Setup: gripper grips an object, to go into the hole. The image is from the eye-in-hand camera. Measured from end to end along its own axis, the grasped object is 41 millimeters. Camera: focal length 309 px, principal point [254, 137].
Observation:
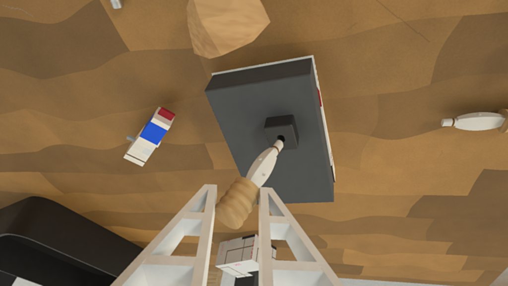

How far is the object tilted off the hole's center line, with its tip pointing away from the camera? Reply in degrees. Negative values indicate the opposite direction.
-7.2

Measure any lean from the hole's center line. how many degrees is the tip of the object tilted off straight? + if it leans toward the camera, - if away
+7.2°

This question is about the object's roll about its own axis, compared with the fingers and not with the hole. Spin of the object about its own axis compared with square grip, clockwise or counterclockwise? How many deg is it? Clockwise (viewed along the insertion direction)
Can't tell exactly from this view: probably between 10.0° counterclockwise and 46.0° counterclockwise. A closer look or another angle would help.

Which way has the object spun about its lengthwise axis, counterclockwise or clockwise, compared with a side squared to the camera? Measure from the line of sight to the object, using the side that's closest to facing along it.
Counterclockwise

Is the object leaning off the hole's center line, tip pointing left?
No

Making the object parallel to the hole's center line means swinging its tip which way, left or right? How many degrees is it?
Left, 20.2°

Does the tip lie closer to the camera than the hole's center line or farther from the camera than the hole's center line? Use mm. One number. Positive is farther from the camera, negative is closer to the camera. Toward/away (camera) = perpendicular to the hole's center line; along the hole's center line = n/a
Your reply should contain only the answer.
-9.3

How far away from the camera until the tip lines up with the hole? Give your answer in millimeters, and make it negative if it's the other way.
+9.3

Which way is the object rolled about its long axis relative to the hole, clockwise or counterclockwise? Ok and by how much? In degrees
Unclear from this view: somewhere between 11.0° clockwise and 25.0° counterclockwise. A closer look or another angle would help.
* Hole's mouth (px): [280, 138]
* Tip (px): [280, 143]
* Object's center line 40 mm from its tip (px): [227, 216]
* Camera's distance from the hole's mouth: 14.9 cm
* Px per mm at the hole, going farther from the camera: 1.6
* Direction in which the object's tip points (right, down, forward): [0.51, -0.63, 0.59]
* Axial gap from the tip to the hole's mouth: 13.6 mm
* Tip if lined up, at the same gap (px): [277, 158]
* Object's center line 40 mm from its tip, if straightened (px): [266, 222]
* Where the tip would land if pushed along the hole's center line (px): [283, 123]
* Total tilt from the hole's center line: 21.4°
